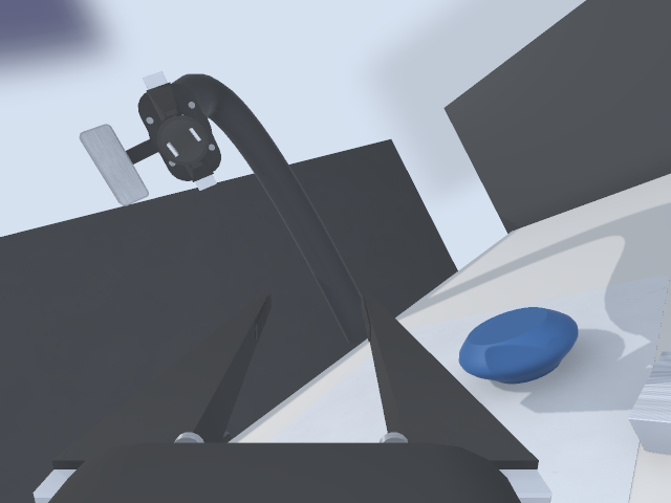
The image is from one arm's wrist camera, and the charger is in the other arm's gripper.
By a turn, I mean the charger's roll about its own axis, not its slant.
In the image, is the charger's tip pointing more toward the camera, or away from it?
Toward

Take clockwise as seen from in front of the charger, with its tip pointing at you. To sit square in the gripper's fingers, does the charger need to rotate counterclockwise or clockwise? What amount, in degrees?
Clockwise, 12°

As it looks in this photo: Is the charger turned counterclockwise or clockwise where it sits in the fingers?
Counterclockwise
